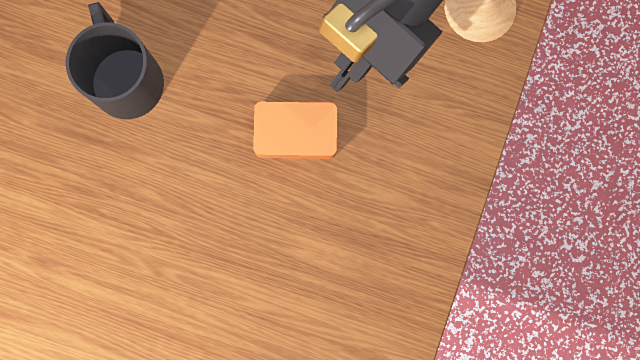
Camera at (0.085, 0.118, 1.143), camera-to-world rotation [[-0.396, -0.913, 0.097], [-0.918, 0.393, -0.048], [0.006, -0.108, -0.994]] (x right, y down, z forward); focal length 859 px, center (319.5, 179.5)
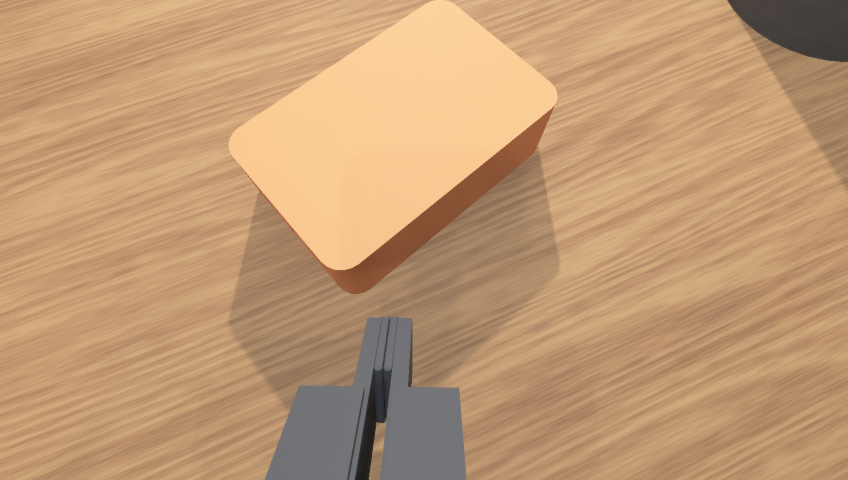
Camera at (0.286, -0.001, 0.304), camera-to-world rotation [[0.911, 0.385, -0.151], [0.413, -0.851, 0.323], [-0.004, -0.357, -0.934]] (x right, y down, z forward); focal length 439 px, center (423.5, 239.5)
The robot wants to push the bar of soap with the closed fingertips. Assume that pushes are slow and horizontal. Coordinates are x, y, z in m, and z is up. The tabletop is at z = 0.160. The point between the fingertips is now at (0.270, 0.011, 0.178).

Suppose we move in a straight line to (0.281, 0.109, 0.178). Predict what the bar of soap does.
It slides, and turns counterclockwise by about 15° (seen from above).

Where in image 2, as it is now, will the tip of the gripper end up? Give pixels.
(542, 94)

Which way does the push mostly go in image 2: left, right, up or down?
up

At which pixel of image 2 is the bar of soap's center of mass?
(399, 142)

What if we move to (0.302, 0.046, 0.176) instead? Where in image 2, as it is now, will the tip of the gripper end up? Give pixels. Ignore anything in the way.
(538, 279)
